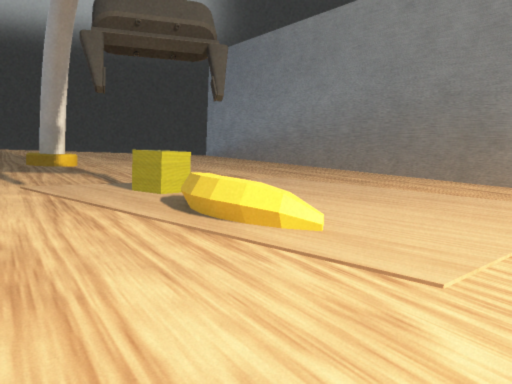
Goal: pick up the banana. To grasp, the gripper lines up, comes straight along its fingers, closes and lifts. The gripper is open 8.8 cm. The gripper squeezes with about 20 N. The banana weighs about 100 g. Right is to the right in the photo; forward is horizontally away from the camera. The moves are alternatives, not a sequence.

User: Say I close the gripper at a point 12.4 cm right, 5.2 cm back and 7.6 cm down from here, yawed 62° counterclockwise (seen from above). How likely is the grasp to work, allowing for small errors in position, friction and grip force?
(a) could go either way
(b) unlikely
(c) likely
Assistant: b

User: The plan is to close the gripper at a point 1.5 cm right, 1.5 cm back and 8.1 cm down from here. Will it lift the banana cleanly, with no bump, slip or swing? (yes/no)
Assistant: yes

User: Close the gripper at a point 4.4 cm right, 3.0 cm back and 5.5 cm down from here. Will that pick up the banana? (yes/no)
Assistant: no

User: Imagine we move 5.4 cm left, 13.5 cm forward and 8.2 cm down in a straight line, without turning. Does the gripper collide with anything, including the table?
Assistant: Yes

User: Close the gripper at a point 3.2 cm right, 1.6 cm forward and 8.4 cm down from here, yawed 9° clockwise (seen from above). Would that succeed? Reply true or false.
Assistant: true

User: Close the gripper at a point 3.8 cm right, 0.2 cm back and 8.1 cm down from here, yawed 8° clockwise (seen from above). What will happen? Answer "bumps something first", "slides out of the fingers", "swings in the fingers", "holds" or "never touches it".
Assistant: holds

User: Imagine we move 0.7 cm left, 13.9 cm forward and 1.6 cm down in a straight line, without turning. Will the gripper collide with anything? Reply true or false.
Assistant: false

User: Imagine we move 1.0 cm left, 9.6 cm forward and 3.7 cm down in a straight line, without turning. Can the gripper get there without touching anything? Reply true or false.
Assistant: true

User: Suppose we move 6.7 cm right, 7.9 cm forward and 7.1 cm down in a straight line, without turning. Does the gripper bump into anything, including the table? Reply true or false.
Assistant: false
